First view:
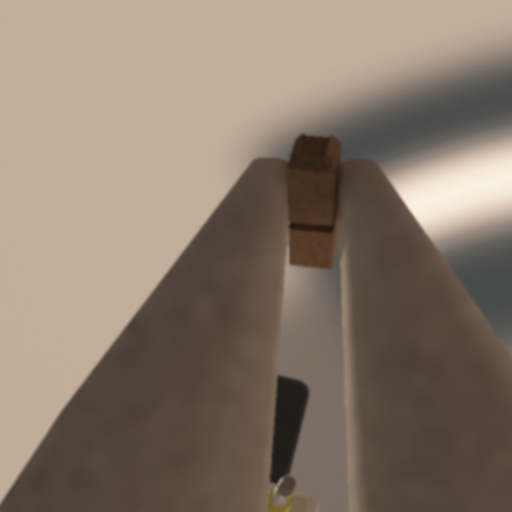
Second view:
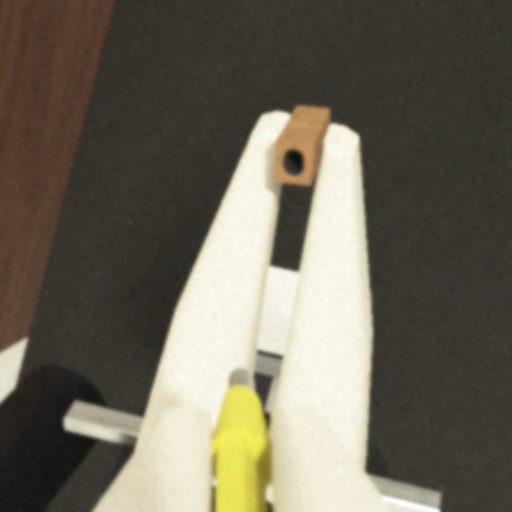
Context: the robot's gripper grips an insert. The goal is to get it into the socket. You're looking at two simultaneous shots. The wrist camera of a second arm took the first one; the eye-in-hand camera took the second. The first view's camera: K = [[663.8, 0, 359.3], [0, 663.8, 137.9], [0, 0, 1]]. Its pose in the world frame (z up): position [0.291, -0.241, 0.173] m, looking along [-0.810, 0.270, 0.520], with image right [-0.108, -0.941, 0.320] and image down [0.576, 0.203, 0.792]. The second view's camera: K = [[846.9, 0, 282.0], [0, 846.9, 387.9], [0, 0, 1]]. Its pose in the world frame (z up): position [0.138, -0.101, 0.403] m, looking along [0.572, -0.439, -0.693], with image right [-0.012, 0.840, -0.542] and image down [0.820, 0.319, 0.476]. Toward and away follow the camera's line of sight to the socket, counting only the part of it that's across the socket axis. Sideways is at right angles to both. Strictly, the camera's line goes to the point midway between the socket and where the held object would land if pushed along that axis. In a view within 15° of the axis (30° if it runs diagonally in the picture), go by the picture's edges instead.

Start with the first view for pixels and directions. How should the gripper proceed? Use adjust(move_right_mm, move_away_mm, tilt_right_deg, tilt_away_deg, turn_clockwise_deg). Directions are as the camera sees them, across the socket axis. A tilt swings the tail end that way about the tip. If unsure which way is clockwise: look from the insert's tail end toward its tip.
adjust(6.4, 9.7, 13, -10, 23)
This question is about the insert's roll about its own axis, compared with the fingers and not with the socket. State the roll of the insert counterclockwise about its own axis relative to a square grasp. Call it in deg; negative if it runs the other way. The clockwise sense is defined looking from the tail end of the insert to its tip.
22
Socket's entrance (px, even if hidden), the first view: (314, 249)
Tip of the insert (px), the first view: (286, 486)
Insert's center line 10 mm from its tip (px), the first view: (278, 501)
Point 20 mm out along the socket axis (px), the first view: (313, 320)
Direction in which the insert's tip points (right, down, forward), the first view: [0.28, -0.71, -0.65]
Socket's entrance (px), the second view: (293, 162)
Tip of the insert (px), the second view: (241, 380)
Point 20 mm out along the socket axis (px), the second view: (273, 201)
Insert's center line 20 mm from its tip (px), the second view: (242, 449)
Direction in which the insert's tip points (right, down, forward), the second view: [-0.05, -0.50, 0.87]
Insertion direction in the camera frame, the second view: [0.21, -0.58, 0.78]
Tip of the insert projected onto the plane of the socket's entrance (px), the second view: (312, 211)
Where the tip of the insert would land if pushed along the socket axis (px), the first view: (279, 288)
